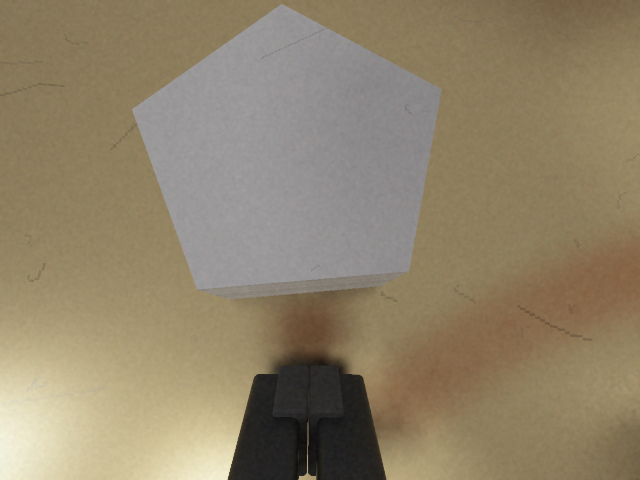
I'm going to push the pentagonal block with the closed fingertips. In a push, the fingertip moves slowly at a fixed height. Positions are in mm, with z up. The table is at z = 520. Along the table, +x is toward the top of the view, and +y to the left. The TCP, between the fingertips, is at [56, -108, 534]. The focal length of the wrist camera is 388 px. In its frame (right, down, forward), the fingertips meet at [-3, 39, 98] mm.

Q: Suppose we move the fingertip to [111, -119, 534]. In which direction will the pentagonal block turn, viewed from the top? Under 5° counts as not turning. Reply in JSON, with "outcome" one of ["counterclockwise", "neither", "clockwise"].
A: {"outcome": "counterclockwise"}
